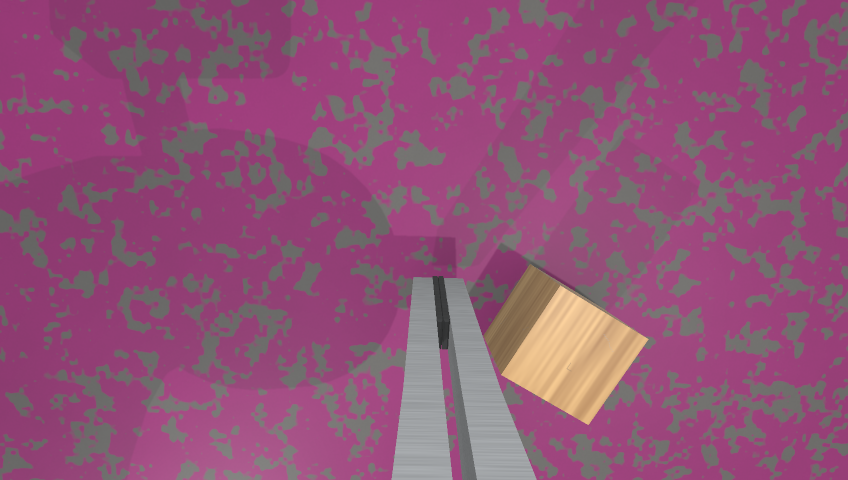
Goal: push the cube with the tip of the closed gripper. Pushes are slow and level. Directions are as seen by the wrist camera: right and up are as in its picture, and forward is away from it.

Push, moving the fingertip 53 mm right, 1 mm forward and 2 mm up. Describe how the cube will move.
It slides, and turns clockwise by about 45° (seen from above).

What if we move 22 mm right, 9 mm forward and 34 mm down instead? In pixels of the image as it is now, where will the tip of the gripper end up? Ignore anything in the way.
(492, 374)

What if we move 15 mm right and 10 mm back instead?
(481, 291)
